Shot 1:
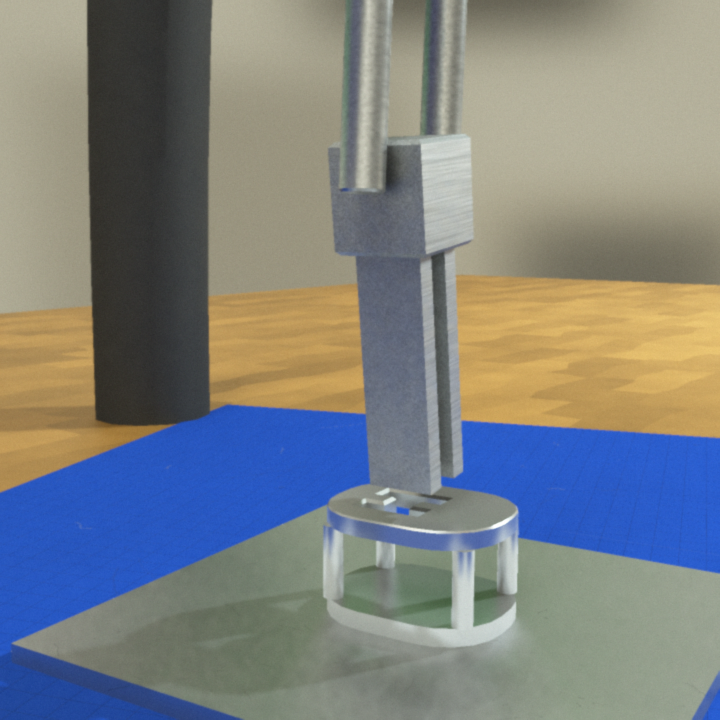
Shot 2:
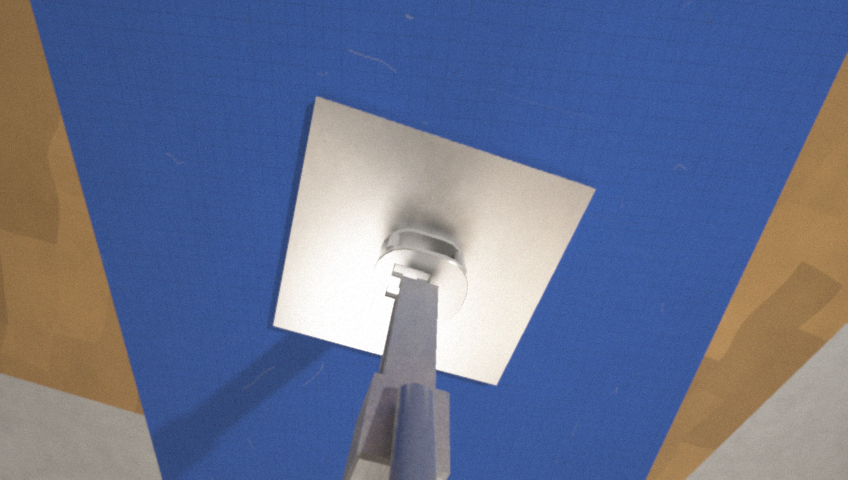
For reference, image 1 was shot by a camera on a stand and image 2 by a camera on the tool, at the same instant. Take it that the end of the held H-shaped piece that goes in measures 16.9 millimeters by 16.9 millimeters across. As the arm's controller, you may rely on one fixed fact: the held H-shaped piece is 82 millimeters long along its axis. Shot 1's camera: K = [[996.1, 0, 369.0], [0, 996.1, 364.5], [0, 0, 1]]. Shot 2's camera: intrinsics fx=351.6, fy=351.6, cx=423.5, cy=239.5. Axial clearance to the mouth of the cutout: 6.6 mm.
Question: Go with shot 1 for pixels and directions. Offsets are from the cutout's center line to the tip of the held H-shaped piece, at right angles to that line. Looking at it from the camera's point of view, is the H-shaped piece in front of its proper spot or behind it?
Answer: front

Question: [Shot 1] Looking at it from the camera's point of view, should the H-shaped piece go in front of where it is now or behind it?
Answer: behind

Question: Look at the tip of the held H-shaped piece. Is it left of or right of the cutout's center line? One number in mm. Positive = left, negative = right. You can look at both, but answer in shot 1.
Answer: -4

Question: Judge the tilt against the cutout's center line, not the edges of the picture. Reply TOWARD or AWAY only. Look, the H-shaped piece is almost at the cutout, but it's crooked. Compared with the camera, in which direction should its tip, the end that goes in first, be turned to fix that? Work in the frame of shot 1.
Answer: TOWARD

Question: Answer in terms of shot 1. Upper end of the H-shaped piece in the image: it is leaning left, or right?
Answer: left

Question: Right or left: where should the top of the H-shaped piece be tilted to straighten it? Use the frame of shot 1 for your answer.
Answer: right

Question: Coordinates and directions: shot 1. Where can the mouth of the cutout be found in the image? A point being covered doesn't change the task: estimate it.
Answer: (402, 501)

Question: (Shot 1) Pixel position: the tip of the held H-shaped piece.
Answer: (417, 477)

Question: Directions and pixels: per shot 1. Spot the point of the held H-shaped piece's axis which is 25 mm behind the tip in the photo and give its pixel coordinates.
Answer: (412, 380)

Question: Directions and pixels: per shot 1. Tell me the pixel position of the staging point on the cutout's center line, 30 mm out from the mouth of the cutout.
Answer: (403, 383)

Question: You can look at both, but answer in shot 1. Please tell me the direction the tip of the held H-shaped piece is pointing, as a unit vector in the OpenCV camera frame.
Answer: [0.06, 0.97, 0.25]

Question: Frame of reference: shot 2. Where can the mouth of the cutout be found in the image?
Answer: (407, 285)

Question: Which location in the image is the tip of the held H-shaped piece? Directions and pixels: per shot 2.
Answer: (415, 294)

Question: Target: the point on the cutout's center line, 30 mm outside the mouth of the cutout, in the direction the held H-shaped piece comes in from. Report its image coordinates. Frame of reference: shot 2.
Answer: (403, 322)

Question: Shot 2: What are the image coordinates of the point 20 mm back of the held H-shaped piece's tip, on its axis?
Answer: (411, 324)

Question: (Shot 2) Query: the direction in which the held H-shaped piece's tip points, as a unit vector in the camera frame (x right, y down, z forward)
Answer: [0.06, -0.48, 0.88]

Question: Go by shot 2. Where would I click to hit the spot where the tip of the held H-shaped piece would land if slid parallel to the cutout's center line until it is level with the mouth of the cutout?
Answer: (416, 287)

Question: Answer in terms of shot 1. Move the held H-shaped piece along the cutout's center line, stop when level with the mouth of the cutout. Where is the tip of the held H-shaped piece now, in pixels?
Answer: (416, 503)

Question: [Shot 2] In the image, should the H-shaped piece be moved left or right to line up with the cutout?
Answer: Left

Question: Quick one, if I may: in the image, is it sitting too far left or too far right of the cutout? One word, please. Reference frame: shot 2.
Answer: right

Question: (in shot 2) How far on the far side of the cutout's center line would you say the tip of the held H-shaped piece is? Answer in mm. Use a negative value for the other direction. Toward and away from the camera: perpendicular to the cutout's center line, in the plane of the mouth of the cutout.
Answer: +1
